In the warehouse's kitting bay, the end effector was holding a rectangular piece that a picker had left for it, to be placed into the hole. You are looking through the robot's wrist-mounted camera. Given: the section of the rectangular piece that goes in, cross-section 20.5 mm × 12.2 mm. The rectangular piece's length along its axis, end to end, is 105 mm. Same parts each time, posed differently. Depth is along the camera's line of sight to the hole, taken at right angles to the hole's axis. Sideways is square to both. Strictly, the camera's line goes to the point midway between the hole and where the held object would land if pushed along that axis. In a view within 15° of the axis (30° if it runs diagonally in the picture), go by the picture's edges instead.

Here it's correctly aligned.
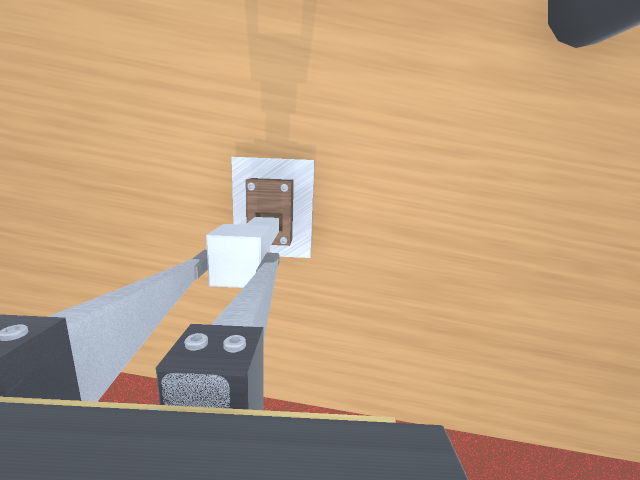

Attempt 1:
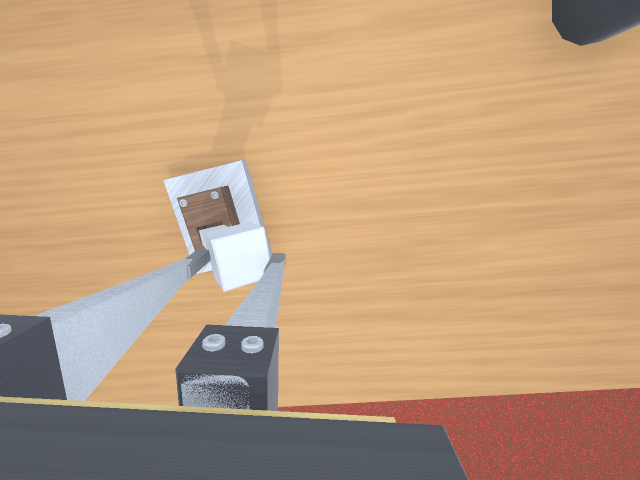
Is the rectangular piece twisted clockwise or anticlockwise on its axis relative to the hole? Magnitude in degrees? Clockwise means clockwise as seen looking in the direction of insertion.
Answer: 4° clockwise
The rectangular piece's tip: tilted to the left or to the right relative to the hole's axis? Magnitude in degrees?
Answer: 28° left
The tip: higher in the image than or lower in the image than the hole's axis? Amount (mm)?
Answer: 2 mm higher
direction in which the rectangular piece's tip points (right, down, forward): [-0.44, -0.16, 0.88]
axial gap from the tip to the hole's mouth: 13 mm

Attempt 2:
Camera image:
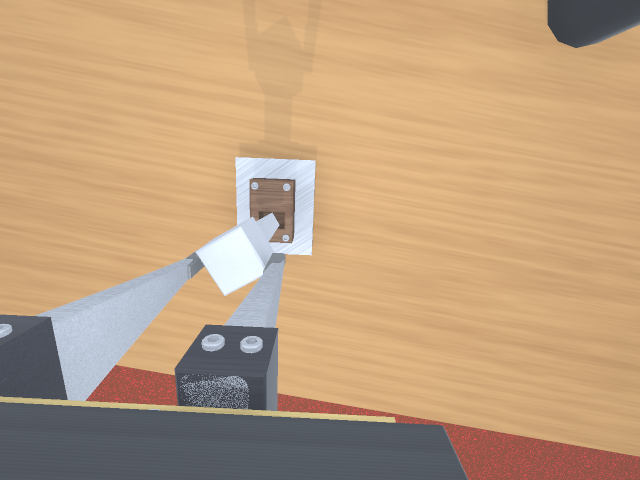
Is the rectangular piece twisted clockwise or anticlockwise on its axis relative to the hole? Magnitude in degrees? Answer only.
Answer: 31° anticlockwise
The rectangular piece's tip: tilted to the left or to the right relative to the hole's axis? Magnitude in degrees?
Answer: 0°
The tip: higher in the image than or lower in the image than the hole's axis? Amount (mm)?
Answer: 0 mm
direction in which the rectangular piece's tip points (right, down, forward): [0.02, -0.27, 0.96]
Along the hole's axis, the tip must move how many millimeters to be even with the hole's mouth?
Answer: Can't tell exactly from nearly end-on: roughly 4 to 34 mm. A side view would help.

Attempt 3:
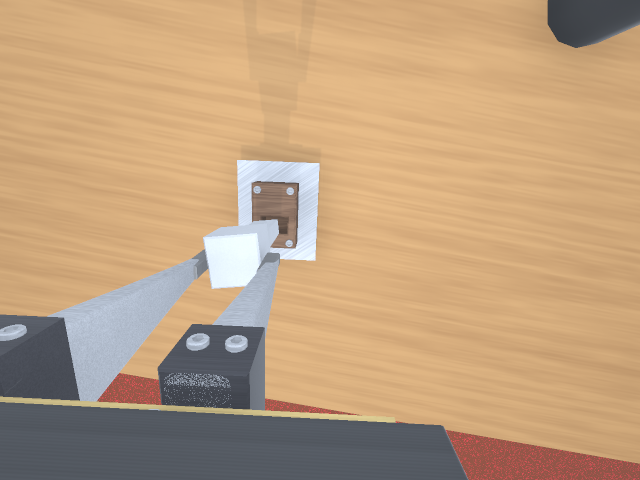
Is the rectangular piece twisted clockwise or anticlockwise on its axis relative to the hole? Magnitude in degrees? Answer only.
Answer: 7° anticlockwise
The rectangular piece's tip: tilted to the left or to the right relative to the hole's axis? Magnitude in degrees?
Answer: 0°
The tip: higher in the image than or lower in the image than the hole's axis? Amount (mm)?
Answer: 0 mm
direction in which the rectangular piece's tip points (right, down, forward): [0.02, -0.24, 0.97]
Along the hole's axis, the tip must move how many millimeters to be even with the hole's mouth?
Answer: Can't tell exactly from nearly end-on: roughly 0 to 24 mm. A side view would help.

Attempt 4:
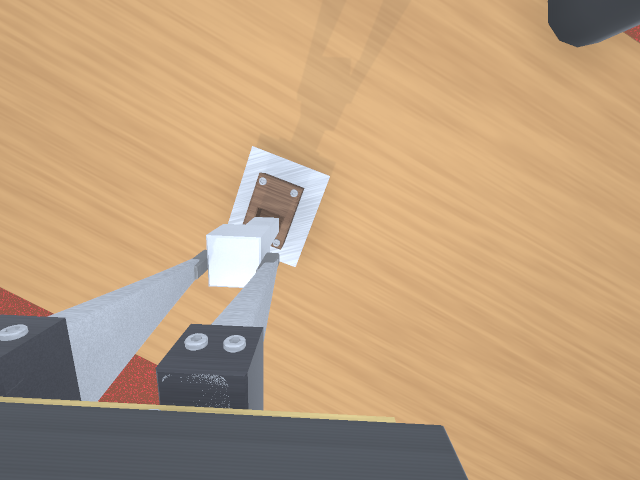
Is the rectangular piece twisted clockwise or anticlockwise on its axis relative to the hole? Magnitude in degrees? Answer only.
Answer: 18° anticlockwise
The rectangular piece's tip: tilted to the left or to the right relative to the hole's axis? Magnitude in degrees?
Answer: 1° left
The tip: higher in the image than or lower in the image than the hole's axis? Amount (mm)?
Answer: 2 mm lower
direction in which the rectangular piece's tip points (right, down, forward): [0.02, -0.27, 0.96]
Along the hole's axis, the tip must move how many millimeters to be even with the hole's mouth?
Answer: Can't tell exactly from nearly end-on: roughly 0 to 21 mm. A side view would help.

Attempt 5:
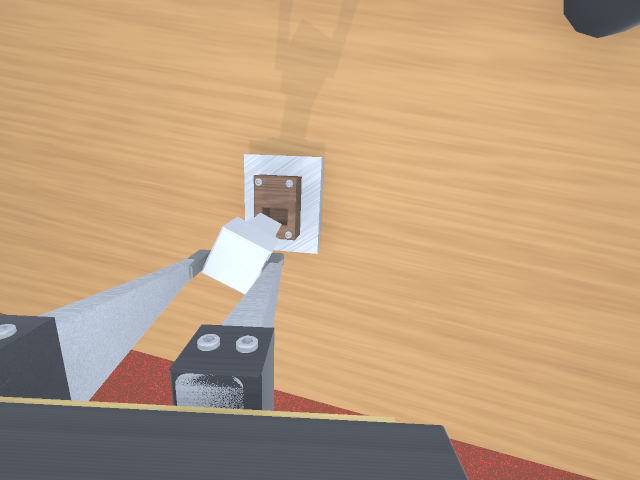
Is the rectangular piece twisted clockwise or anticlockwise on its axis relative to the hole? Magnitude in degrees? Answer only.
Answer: 27° clockwise
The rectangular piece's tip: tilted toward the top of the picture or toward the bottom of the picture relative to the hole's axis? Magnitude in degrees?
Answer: 5° up
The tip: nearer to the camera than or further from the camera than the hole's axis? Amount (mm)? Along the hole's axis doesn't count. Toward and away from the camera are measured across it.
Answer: 2 mm further
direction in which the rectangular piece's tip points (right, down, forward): [0.02, -0.27, 0.96]
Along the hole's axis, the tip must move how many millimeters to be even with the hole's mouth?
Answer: Can't tell exactly at this size: roughly 6 to 35 mm. A closer look would help.

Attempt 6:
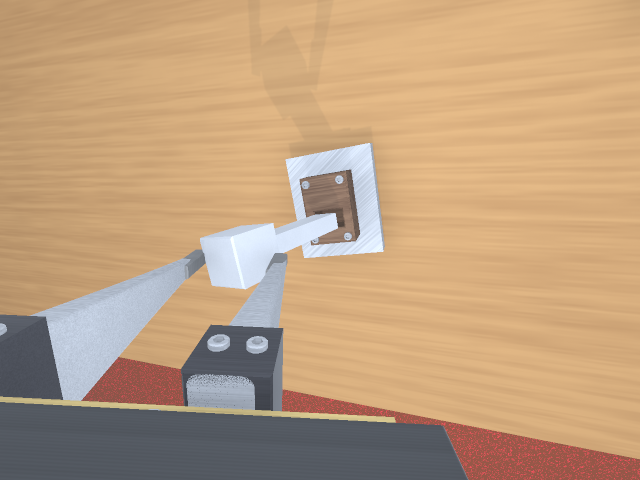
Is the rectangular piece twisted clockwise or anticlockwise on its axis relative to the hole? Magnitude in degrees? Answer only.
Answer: 1° anticlockwise
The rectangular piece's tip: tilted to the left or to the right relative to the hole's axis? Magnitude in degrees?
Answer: 19° right
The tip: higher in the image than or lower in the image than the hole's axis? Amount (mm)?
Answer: 1 mm higher
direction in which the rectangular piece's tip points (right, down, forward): [0.58, -0.28, 0.77]
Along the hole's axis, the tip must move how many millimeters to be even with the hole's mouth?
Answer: Can't tell exactly at this size: roughly 0 to 23 mm. A closer look would help.

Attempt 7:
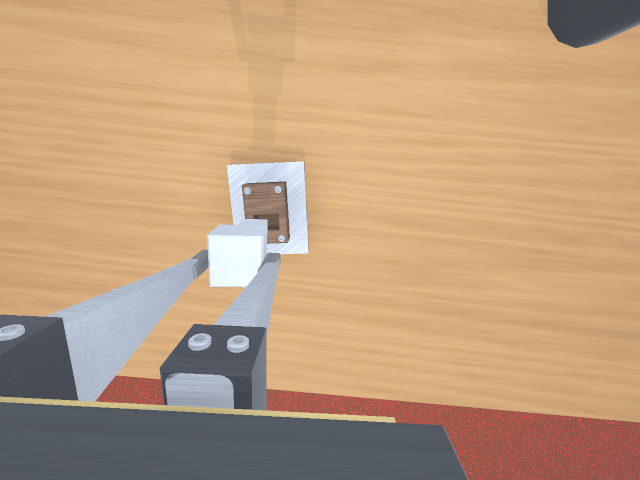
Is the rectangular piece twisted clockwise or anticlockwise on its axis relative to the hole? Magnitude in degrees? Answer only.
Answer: 5° clockwise
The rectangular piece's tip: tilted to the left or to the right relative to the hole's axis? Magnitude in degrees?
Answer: 5° left
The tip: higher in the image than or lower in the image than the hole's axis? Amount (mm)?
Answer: 3 mm higher
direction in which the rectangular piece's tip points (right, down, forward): [-0.08, -0.25, 0.97]
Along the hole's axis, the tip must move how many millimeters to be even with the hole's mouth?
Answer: Can't tell exactly from nearly end-on: roughly 14 to 44 mm. A side view would help.
